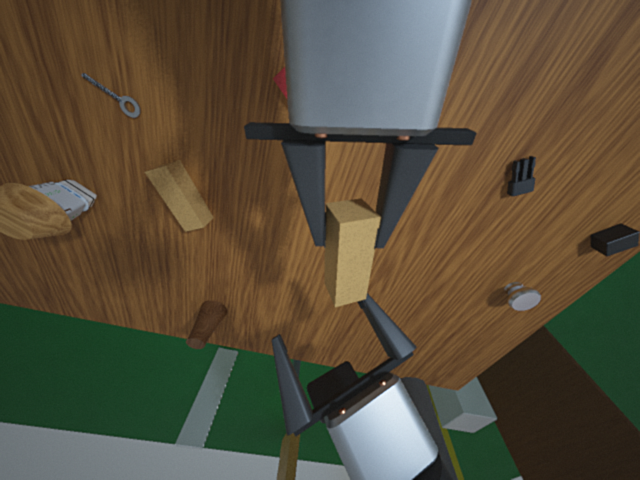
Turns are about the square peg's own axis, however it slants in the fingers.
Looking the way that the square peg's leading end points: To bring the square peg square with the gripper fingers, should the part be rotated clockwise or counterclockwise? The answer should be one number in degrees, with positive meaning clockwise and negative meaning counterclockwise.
20
